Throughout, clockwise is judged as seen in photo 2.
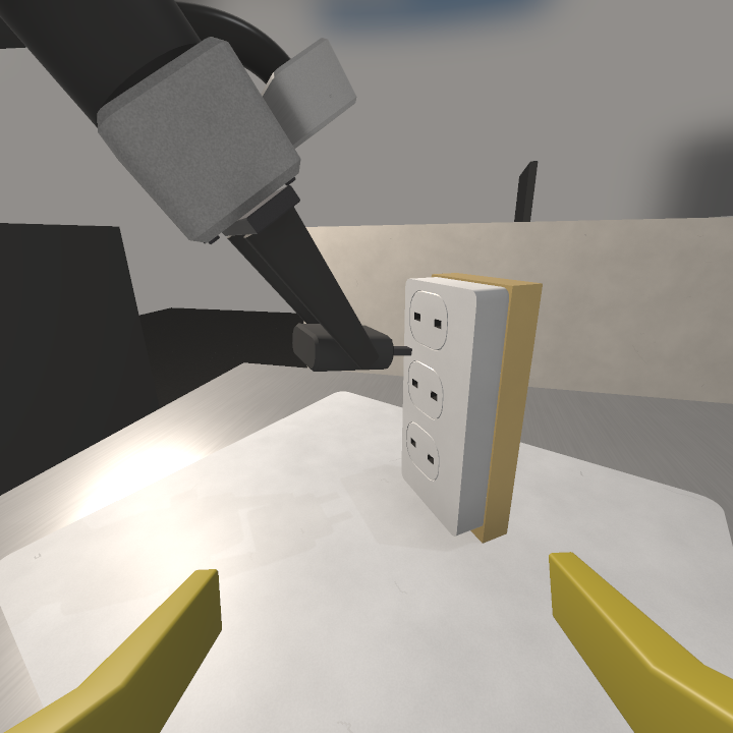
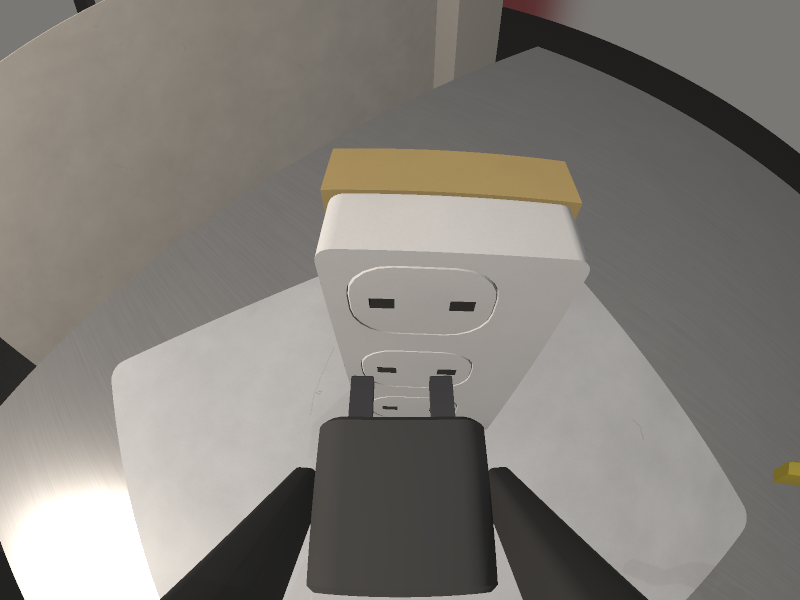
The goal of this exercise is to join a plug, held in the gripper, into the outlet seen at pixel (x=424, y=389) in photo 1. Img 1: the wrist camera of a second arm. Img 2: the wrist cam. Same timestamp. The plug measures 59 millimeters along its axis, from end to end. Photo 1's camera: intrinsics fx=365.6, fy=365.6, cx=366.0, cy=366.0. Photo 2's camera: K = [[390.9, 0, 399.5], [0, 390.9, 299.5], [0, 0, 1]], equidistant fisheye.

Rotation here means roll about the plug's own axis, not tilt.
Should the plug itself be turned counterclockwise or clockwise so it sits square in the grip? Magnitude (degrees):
0 deg
